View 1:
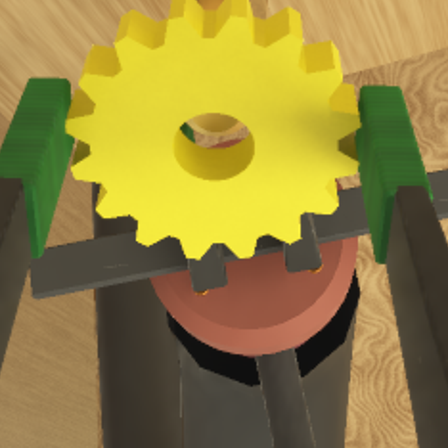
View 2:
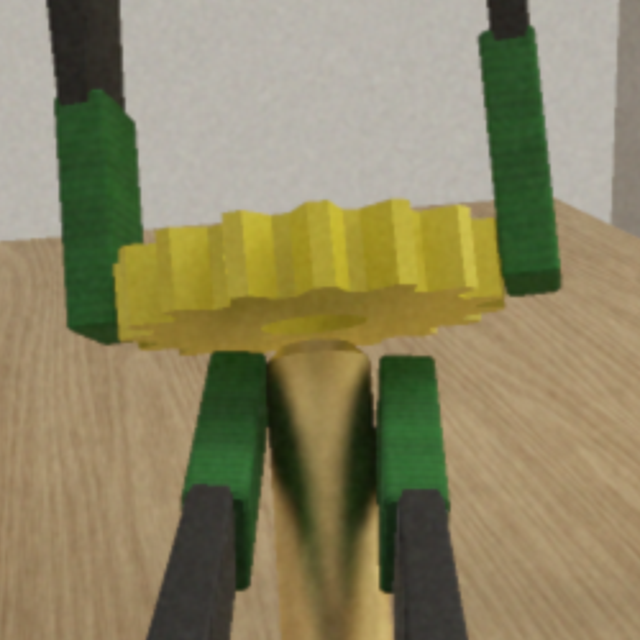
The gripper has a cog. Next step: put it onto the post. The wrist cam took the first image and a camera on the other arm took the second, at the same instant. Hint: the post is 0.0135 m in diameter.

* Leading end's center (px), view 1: [215, 116]
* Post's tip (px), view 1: [216, 108]
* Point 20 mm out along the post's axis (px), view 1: [213, 167]
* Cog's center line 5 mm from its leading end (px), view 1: [214, 132]
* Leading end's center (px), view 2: [314, 324]
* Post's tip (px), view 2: [316, 347]
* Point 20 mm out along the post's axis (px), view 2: [305, 197]
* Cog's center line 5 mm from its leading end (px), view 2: [311, 286]
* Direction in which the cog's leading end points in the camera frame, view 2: [0.10, 0.99, -0.09]
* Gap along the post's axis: 3.0 mm
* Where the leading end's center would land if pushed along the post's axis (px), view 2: [316, 347]
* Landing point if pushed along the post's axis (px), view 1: [216, 108]
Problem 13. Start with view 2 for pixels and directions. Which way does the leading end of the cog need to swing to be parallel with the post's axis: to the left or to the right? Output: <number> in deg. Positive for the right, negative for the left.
-1
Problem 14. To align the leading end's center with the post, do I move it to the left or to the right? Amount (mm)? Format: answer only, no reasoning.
0.0 mm
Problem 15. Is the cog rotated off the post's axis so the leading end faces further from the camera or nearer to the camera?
Further
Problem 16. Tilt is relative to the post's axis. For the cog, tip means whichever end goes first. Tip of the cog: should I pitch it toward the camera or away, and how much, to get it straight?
Toward, 5°
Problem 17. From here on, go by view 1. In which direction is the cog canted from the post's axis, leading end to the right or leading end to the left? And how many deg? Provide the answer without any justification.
0°
